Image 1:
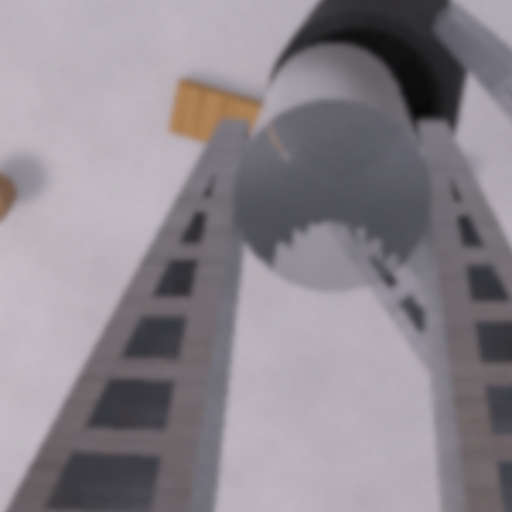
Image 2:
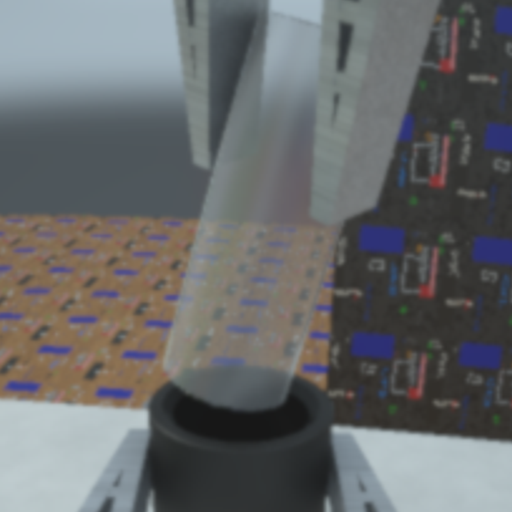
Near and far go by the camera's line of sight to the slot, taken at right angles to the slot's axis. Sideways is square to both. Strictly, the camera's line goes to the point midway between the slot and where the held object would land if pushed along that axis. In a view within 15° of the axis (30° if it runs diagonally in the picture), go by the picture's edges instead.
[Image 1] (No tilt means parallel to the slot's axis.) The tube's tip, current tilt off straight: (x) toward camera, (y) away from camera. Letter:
y

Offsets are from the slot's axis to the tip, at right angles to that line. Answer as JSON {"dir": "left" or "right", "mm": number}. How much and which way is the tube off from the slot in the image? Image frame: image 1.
{"dir": "left", "mm": 4.5}

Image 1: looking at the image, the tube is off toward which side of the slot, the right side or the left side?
the left side

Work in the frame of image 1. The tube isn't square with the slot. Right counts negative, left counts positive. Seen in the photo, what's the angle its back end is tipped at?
-4°
